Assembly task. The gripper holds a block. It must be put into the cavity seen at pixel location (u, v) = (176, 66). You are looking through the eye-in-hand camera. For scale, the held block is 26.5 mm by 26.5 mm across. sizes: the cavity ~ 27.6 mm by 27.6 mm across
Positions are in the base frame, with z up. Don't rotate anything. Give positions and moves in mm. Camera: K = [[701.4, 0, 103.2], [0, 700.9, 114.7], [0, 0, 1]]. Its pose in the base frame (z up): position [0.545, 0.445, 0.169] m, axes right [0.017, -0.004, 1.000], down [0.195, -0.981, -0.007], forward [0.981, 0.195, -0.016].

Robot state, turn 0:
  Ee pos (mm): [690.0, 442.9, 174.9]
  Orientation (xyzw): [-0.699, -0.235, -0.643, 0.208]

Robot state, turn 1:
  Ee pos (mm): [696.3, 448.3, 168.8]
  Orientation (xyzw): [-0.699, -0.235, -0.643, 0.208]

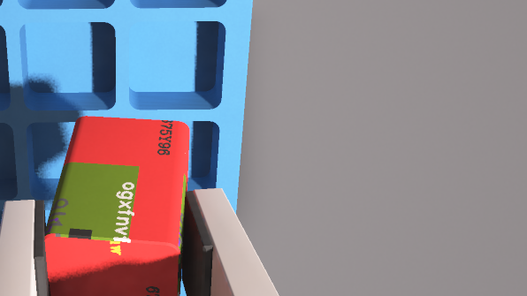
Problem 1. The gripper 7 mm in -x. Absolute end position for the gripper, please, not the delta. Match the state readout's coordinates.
[689.3, 448.3, 168.8]
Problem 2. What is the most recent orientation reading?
[-0.699, -0.235, -0.643, 0.208]
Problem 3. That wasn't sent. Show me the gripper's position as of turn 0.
[690.0, 442.9, 174.9]
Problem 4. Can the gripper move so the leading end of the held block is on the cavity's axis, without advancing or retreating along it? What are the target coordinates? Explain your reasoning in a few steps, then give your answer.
Now at [696.3, 448.3, 168.8]
Move by [-4.2, 5.7, 13.9]
x: 696.3 - 4.2 = 692.1
y: 448.3 + 5.7 = 454.0
z: 168.8 + 13.9 = 182.7
=> [692.1, 454.0, 182.7]
